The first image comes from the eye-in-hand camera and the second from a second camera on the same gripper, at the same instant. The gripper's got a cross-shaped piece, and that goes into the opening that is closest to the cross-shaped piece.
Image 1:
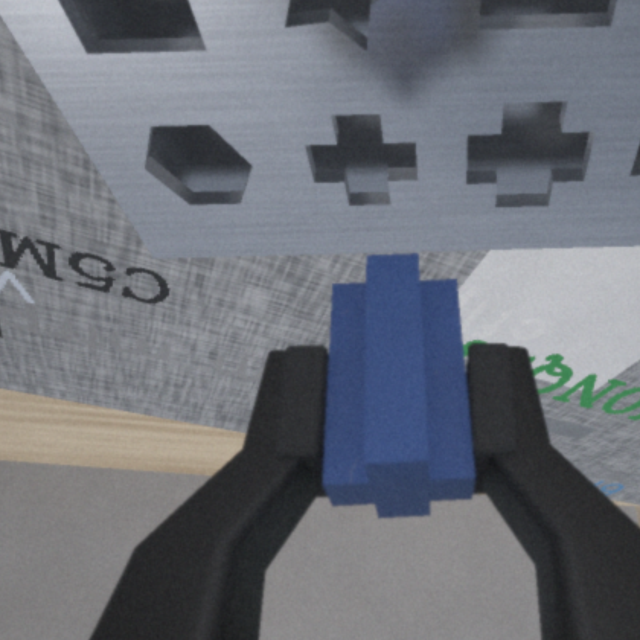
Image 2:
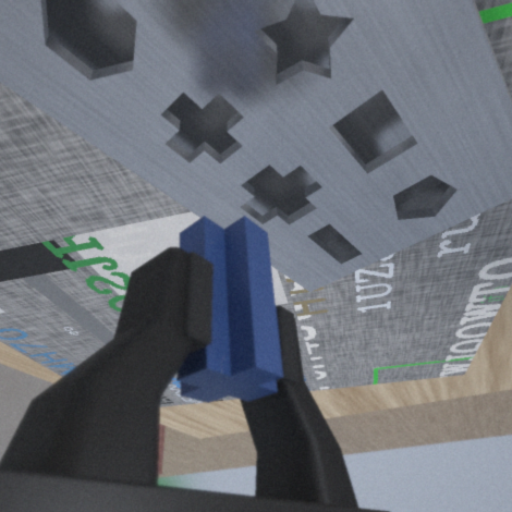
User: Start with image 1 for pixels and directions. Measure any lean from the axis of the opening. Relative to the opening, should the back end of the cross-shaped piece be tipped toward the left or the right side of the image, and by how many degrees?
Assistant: Toward the left side, 2 degrees

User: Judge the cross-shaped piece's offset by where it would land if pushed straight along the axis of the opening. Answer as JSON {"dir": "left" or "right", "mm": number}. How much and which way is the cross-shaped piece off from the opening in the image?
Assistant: {"dir": "right", "mm": 7.6}

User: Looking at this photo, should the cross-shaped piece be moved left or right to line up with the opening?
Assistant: It should be moved left.

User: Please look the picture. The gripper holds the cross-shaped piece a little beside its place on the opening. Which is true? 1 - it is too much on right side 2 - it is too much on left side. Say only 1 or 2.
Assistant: 1

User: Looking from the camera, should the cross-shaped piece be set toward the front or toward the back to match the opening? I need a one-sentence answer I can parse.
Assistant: It should be set toward the back.

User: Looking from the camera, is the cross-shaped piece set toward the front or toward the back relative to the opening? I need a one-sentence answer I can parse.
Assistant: It is set toward the front.
